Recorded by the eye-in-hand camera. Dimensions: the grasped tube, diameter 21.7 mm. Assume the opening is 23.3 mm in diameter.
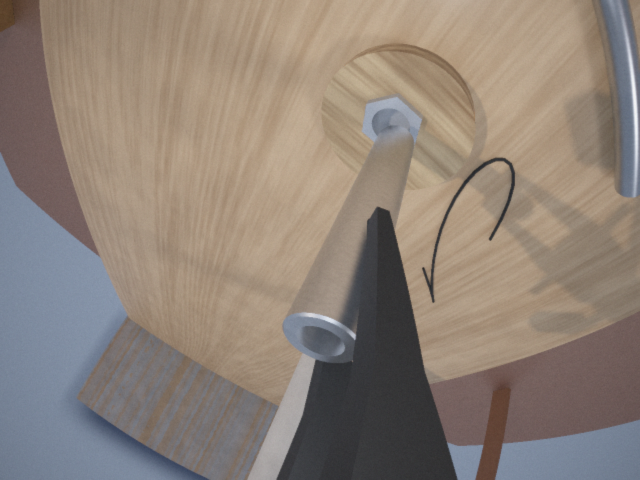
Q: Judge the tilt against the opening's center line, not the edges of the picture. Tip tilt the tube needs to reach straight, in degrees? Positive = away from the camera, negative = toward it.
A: -9°

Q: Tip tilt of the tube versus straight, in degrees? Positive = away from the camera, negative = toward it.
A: +9°

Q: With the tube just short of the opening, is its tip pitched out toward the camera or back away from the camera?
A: Back away from the camera

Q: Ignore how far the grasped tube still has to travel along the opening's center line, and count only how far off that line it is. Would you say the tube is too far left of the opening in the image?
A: No

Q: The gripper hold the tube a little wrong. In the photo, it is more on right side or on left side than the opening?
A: Right side

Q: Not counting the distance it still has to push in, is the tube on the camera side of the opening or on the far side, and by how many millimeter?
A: On the far side, 2.1 mm.

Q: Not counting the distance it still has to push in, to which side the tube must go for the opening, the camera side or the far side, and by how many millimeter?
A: To the camera side, 2.1 mm.

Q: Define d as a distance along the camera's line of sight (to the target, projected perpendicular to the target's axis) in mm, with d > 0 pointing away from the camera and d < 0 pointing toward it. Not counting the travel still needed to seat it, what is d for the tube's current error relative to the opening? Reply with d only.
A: 2.1
